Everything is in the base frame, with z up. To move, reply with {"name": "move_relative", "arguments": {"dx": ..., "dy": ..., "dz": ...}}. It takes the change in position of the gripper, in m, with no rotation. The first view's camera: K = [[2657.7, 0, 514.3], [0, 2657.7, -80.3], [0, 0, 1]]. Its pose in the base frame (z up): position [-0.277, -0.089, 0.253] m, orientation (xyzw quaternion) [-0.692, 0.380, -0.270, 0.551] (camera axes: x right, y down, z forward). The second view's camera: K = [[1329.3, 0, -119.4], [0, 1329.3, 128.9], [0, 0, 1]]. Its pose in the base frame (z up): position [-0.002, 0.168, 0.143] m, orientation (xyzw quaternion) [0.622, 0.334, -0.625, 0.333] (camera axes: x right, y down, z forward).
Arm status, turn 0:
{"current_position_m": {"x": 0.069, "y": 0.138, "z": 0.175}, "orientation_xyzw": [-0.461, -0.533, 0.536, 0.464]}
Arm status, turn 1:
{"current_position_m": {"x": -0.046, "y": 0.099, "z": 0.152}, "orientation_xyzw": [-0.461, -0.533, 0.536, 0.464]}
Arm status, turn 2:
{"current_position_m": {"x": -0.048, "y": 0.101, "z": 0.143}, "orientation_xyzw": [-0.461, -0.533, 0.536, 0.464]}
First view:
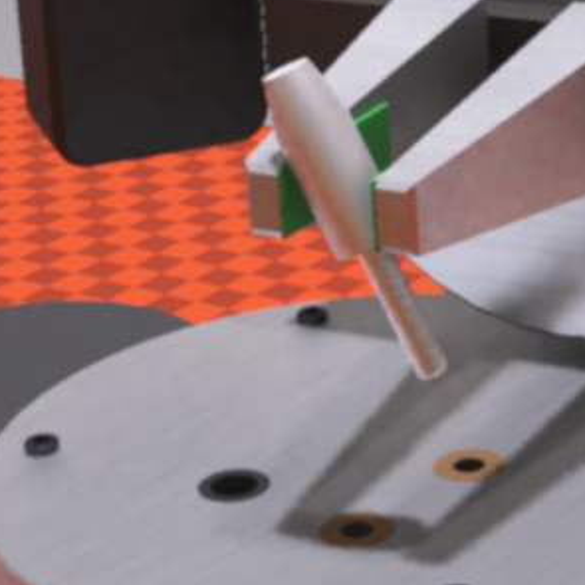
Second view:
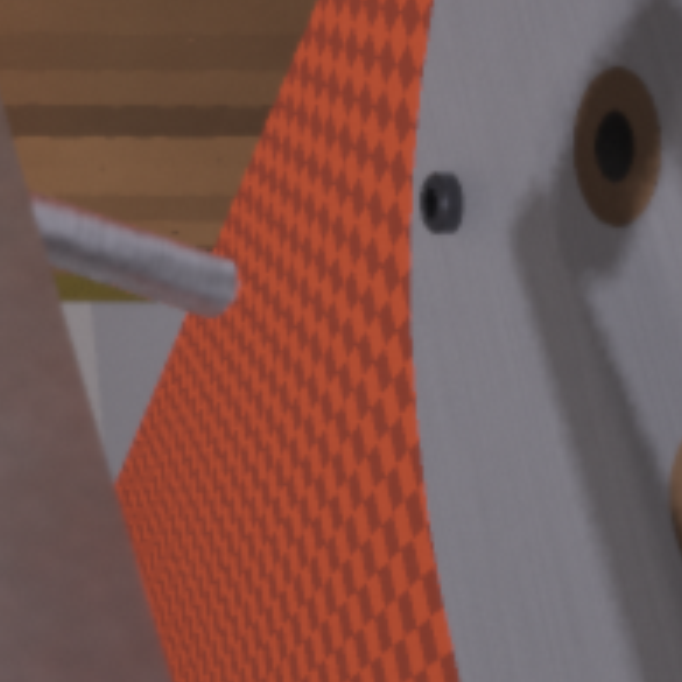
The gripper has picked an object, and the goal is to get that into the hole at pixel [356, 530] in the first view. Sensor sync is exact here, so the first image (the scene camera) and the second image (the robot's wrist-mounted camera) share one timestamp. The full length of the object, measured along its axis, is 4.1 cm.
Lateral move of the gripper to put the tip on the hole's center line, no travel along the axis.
{"name": "move_relative", "arguments": {"dx": -0.004, "dy": 0.010, "dz": 0.000}}
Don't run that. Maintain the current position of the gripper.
{"name": "move_relative", "arguments": {"dx": 0.000, "dy": 0.000, "dz": 0.000}}
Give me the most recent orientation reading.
[-0.461, -0.533, 0.536, 0.464]
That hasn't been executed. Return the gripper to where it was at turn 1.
{"name": "move_relative", "arguments": {"dx": 0.002, "dy": -0.002, "dz": 0.009}}
